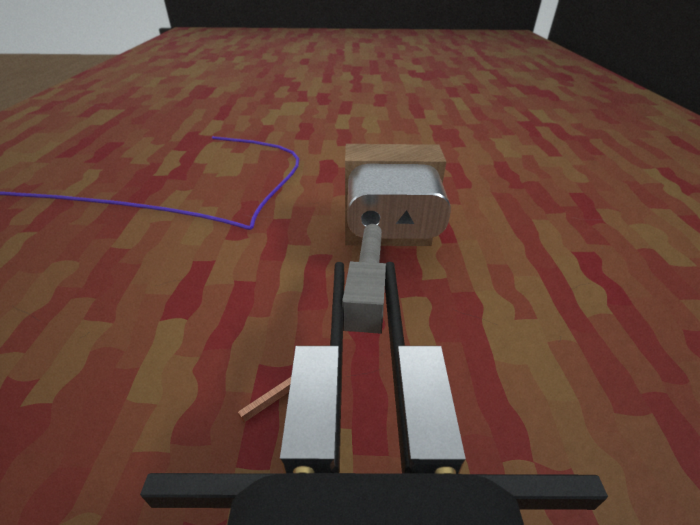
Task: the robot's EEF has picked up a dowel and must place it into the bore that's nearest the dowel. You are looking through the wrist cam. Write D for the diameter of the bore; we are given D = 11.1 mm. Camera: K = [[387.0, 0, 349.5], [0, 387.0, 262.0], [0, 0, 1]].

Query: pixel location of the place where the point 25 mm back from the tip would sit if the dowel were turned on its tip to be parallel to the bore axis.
[374, 259]

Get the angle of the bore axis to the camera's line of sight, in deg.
33

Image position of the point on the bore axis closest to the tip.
[371, 235]

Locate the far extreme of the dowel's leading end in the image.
[373, 237]

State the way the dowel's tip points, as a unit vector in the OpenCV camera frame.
[0.10, -0.54, 0.83]

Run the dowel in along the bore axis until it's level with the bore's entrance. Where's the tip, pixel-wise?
[371, 214]

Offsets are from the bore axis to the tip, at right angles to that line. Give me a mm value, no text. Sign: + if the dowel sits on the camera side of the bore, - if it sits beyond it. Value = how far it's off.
2.8

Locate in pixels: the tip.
[372, 231]

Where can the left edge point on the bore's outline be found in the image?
[361, 219]

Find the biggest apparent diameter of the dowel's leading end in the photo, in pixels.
14

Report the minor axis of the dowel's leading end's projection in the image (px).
12

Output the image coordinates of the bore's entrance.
[370, 219]

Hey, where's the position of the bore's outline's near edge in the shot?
[370, 211]

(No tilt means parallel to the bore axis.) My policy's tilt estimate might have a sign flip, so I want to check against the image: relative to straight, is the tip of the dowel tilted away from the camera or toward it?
The tip is tilted away from the camera.

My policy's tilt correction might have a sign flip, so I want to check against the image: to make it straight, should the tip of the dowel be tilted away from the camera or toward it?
The tip should be tilted toward the camera.

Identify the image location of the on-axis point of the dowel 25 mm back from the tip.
[370, 254]

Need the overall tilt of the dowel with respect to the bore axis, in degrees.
9
